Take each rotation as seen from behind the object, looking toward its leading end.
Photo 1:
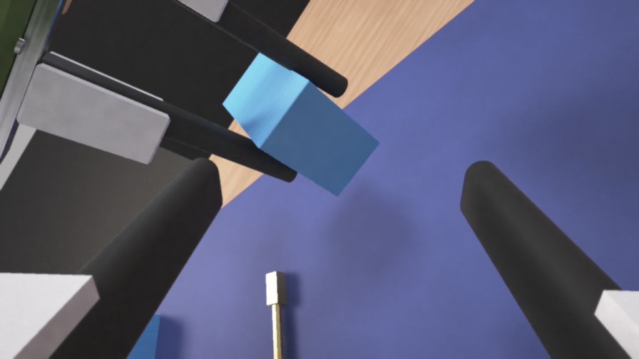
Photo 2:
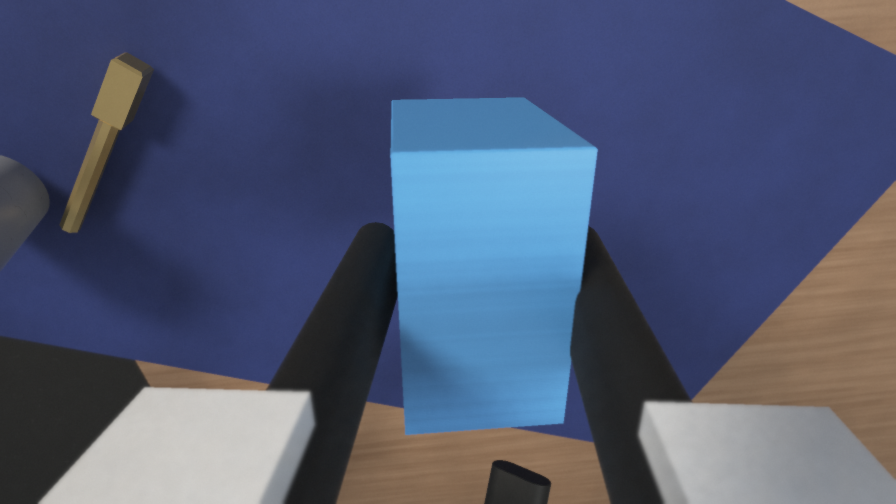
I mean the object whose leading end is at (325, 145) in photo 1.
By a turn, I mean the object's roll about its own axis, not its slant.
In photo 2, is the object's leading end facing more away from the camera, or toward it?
away
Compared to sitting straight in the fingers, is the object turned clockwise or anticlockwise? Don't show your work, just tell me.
anticlockwise
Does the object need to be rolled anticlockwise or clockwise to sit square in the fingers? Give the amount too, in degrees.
9 degrees clockwise
